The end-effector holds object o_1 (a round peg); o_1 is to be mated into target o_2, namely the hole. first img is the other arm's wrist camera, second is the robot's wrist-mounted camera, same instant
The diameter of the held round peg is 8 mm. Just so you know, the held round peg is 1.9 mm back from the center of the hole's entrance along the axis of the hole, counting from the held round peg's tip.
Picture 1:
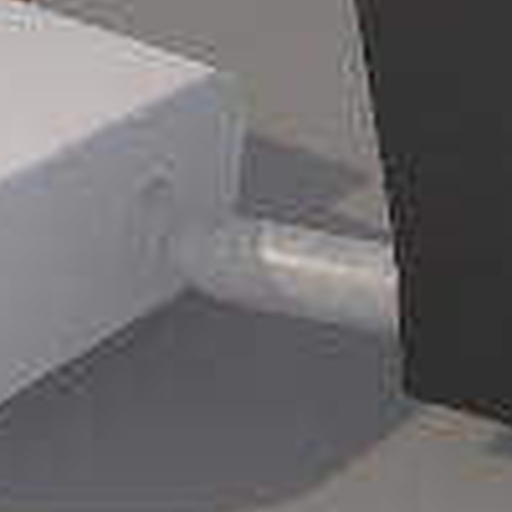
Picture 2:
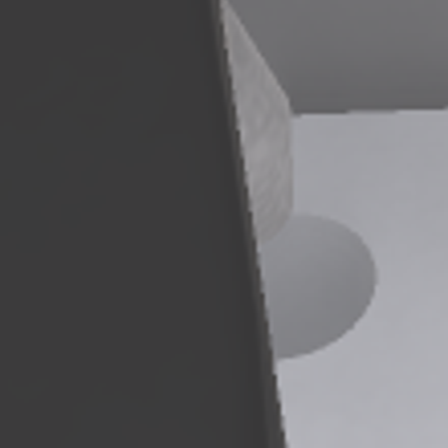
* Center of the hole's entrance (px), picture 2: (283, 284)
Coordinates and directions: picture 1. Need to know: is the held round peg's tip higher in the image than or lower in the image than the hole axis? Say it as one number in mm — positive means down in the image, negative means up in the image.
1.3
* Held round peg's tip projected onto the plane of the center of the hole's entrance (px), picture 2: (258, 245)
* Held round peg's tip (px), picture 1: (169, 245)
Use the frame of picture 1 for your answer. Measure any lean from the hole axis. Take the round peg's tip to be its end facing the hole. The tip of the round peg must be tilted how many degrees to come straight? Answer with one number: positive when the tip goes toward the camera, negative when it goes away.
-17.3°
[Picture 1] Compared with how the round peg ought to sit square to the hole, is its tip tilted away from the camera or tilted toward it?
Toward it
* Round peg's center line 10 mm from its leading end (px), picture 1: (276, 267)
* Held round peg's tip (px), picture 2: (254, 216)
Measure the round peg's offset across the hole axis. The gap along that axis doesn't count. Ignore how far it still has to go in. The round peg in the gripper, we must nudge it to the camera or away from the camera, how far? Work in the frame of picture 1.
To the camera, 2.4 mm.
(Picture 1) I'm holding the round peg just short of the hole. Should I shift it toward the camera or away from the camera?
I should shift it toward the camera.
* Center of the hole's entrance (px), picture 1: (146, 221)
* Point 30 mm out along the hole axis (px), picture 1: (440, 339)
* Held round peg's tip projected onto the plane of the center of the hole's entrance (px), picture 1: (152, 238)
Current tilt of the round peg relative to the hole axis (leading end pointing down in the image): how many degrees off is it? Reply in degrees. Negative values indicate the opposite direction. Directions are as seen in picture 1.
10.7
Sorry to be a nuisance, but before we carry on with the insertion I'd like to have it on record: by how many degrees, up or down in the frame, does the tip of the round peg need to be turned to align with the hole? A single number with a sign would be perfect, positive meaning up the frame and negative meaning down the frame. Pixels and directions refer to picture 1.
+10.7°
